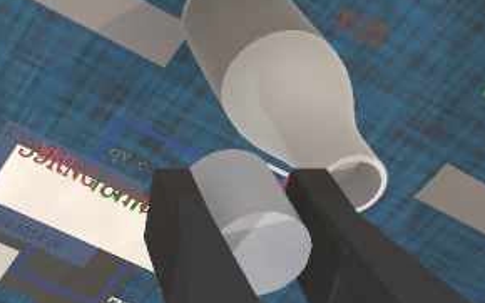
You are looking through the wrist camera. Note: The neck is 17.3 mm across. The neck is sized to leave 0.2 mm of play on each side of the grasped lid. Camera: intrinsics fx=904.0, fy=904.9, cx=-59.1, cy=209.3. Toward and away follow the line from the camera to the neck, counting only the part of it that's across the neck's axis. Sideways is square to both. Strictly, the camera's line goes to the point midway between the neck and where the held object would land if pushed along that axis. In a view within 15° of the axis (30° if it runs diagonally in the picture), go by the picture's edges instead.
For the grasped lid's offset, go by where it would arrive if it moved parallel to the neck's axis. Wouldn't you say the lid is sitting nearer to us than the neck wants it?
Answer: Yes

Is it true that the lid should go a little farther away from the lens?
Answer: Yes

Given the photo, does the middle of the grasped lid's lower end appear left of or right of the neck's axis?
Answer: left

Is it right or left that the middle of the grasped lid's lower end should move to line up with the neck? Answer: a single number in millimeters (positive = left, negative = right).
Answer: -25

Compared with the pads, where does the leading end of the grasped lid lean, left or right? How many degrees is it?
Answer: left, 1°
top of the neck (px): (350, 186)
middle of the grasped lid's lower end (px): (224, 189)
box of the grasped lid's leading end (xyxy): [177, 148, 272, 228]
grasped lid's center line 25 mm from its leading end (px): (256, 252)
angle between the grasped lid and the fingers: 1°
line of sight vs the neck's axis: 40°
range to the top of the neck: 23.9 cm
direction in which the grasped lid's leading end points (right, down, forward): [-0.01, -0.56, 0.83]
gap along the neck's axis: 3 mm
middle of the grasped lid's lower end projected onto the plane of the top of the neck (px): (221, 183)
